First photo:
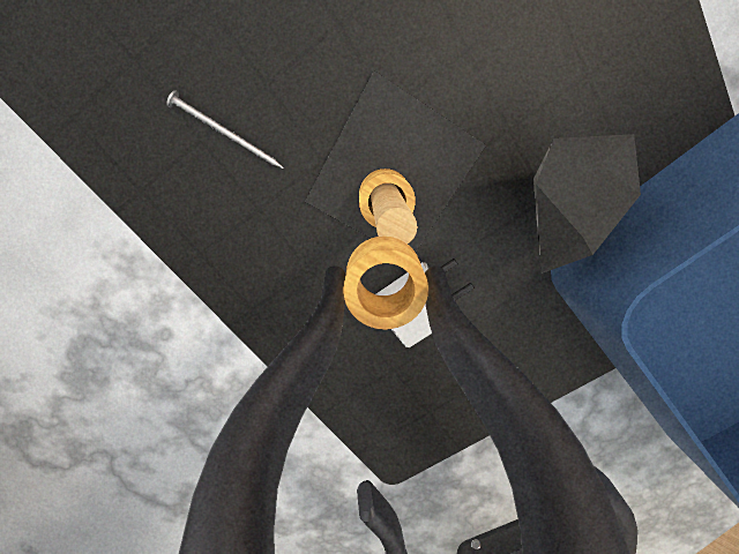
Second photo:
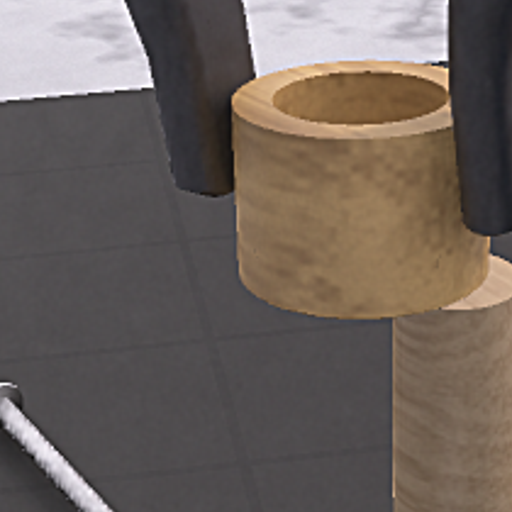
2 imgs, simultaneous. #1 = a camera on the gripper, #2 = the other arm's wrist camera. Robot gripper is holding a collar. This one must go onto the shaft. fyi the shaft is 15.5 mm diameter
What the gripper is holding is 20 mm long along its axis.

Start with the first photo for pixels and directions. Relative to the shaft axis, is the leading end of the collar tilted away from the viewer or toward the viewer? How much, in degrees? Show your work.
If it were straight, the collar would be seen about 22° from end-on
It's seen about 18° from end-on
Its tail end leans 22 - 18 = 4° toward the viewer, so its leading end points away from the viewer
Answer: 4° away

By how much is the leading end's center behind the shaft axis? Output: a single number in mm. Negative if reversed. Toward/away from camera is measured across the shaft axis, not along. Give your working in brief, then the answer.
The first photo: leading end at [383, 272], shaft at [397, 227]
The second photo: leading end at [363, 269], shaft at [456, 279]
Let g be the gap along the axis, d the offset away from the first photo's camera, and s the offset to the right in the first photo
s ≈ -9.1 mm
In the first photo it looks 13.8 mm out along the axis: 0.28 g + 0.95 d + 0.11 s = 13.8
In the second photo it looks 0.9 mm out along the axis: 0.89 g - 0.45 d - 0.05 s = 0.9
Solving: g = 7.3 mm, d = 13.4 mm
Answer: 13.4

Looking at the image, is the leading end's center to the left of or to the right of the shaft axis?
Left
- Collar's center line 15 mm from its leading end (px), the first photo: [385, 285]
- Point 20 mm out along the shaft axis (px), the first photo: [402, 243]
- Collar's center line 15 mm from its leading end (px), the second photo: [361, 142]
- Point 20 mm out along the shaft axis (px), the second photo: [458, 123]
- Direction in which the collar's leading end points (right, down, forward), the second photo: [0.04, 0.93, 0.36]
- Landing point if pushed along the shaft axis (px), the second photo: [364, 327]
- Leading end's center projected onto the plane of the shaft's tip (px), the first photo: [382, 265]
